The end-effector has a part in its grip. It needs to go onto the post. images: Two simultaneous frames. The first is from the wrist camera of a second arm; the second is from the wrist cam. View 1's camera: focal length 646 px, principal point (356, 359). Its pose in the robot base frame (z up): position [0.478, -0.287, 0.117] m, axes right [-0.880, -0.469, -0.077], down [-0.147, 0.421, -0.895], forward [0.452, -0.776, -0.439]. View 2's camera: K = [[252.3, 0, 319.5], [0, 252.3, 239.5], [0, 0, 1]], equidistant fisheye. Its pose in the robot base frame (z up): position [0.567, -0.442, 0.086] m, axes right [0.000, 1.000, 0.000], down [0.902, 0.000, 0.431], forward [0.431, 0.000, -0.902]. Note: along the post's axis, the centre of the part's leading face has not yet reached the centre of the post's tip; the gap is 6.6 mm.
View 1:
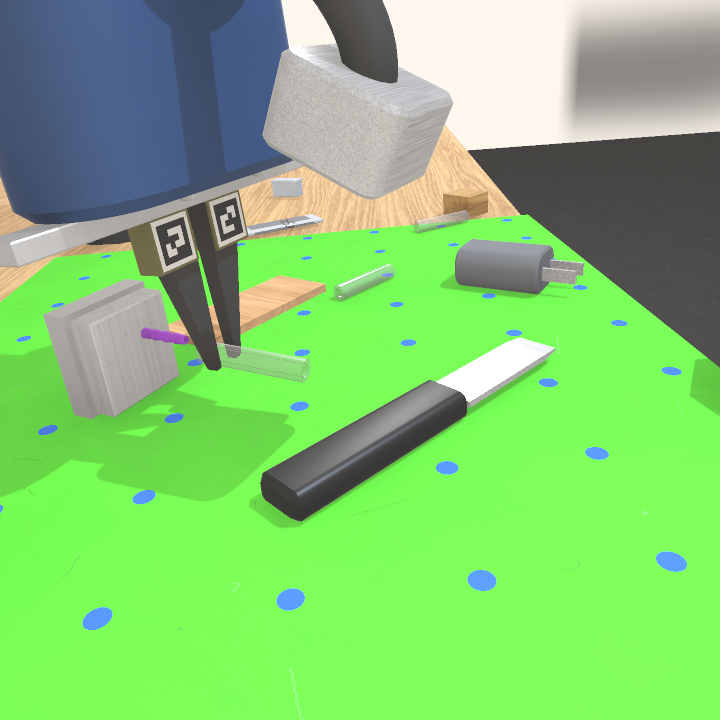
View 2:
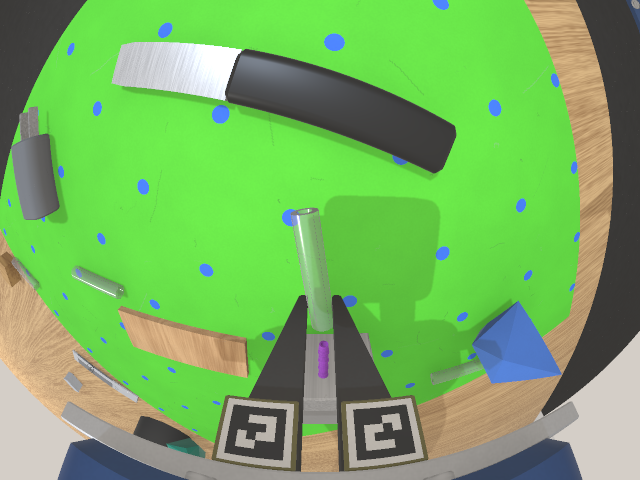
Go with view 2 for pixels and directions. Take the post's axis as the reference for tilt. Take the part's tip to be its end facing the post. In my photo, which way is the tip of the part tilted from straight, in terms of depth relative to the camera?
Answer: Toward the camera

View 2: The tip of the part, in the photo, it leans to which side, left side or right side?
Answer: right

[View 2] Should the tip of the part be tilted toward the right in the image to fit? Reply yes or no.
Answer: no

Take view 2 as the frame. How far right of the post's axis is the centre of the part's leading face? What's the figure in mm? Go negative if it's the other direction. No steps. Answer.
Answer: -0.2

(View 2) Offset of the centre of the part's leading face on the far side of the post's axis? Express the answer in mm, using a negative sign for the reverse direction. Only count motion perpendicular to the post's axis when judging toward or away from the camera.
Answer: 3.5

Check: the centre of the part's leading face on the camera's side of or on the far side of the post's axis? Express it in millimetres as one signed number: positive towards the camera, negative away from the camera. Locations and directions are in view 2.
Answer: -3.5

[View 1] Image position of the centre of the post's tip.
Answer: (185, 340)

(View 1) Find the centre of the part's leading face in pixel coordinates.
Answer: (202, 351)

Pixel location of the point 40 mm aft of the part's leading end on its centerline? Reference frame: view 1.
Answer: (305, 370)

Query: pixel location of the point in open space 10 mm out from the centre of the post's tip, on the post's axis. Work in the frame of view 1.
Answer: (207, 343)

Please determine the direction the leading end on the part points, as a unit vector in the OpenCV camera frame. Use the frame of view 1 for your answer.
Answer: [-0.94, -0.17, 0.30]

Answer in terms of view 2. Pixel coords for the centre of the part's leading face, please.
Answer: (323, 324)

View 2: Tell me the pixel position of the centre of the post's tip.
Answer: (323, 344)

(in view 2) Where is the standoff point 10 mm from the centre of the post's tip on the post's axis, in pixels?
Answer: (324, 324)

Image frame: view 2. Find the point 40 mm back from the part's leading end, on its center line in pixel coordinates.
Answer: (304, 212)

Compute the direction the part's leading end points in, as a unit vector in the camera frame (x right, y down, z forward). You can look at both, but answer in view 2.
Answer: [0.14, 0.93, 0.34]

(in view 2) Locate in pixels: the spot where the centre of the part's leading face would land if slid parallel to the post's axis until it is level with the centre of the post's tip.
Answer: (323, 336)

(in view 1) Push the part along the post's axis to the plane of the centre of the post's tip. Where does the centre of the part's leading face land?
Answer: (187, 348)

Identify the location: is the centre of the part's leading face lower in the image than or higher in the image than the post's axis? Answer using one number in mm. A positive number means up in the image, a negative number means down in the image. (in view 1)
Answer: -2.9
